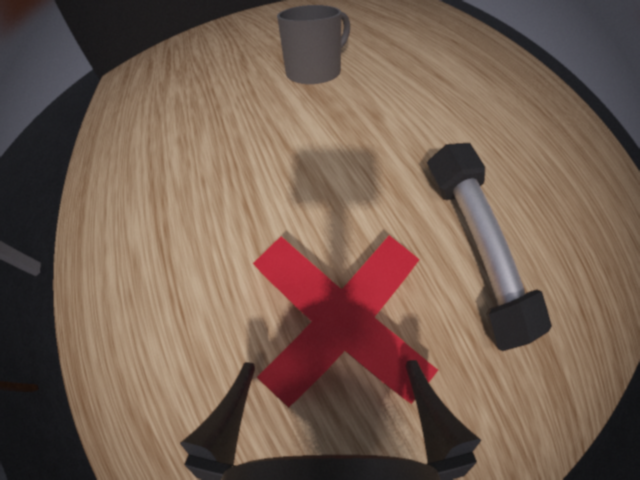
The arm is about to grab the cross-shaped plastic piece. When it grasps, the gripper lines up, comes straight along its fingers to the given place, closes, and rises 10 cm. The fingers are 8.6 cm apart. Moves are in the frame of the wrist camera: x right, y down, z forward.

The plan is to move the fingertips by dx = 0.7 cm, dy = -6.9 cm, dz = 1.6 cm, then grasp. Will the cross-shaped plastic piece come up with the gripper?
No.

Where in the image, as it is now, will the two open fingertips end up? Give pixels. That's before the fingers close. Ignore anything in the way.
(267, 245) and (414, 243)

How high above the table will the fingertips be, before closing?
4.9 cm

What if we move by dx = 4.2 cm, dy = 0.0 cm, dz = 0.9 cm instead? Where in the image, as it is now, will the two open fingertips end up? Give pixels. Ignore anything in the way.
(328, 361) and (461, 349)

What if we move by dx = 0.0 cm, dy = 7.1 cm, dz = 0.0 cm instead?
(265, 450) and (392, 449)

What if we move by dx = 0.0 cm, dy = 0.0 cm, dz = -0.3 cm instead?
(253, 368) and (407, 366)
